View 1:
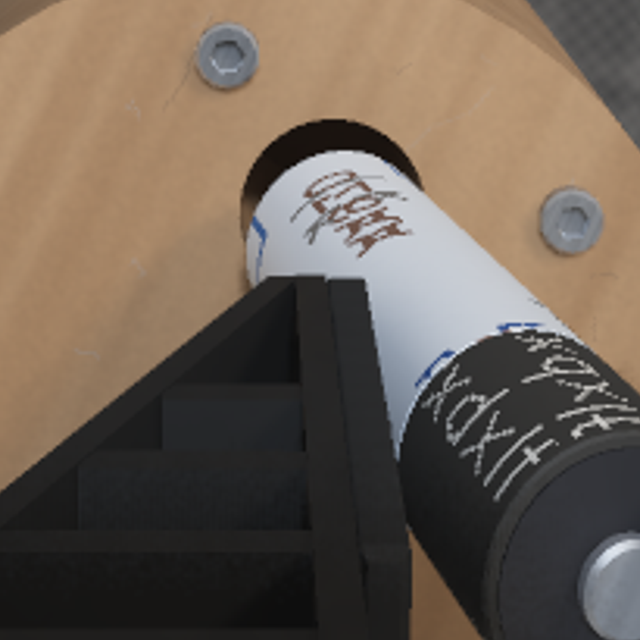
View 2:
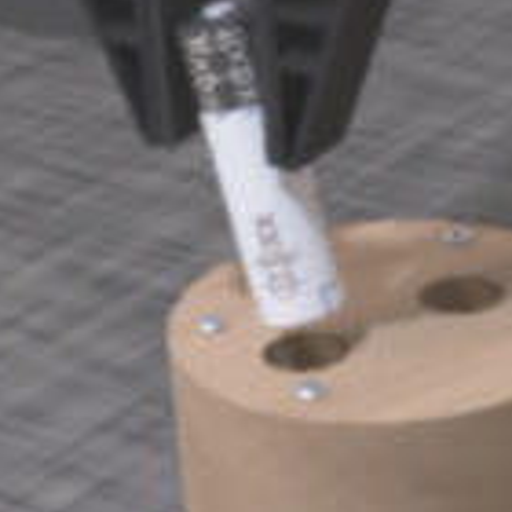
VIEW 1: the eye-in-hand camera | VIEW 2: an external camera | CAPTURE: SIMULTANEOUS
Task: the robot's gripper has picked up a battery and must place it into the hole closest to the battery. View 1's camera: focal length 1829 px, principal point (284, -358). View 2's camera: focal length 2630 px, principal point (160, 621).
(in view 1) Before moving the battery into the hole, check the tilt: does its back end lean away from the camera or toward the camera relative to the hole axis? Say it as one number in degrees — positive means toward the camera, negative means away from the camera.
-2
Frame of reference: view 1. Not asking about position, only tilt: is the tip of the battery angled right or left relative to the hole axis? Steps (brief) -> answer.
Tip at (337, 244)
50 mm back along its center line: (622, 580)
If it were straight, that would be at (382, 588)
The difference has a component of 240.9 px right
At about 20.63 px/mm, that's 240.9 / 20.63 = 11.7 mm
Its back end leans asin(11.7 / 50) = 14° that way, so its tip points left
=> left
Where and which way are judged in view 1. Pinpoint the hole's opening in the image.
(332, 212)
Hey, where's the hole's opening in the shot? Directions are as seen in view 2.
(306, 351)
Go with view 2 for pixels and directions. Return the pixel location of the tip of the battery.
(303, 309)
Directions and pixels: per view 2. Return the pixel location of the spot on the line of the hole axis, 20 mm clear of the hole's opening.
(298, 240)
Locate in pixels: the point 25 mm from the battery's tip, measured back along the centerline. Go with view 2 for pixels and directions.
(262, 166)
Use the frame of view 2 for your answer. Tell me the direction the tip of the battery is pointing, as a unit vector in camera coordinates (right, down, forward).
[0.28, 0.87, 0.40]
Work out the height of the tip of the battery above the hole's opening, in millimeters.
7.6
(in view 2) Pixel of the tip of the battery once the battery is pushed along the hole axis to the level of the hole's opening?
(306, 351)
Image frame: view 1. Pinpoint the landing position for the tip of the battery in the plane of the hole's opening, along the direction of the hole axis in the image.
(332, 213)
